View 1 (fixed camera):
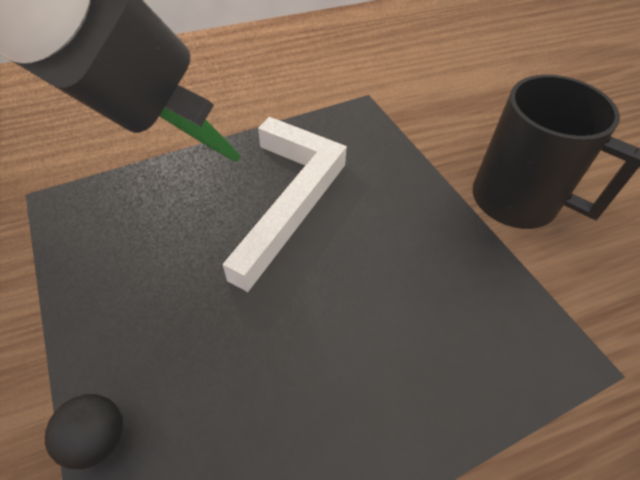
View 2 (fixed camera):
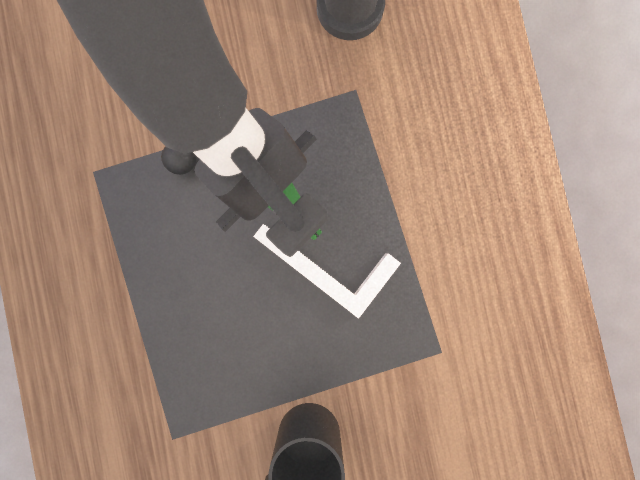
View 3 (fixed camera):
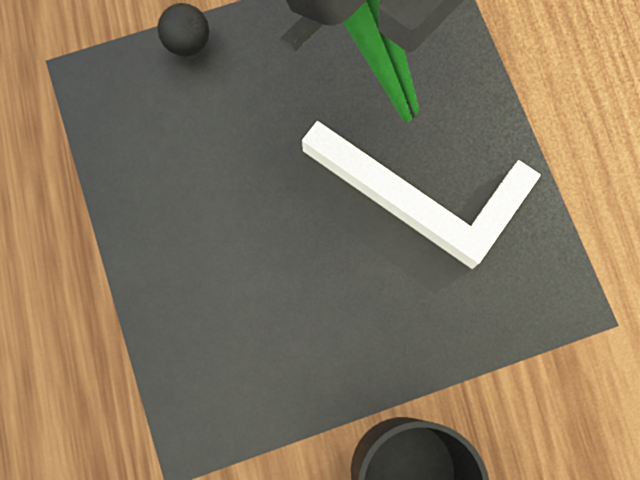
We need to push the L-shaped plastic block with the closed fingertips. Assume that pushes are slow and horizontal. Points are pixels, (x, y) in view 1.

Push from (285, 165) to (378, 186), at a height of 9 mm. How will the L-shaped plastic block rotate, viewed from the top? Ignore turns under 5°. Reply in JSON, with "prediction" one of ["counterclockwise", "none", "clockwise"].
{"prediction": "clockwise"}
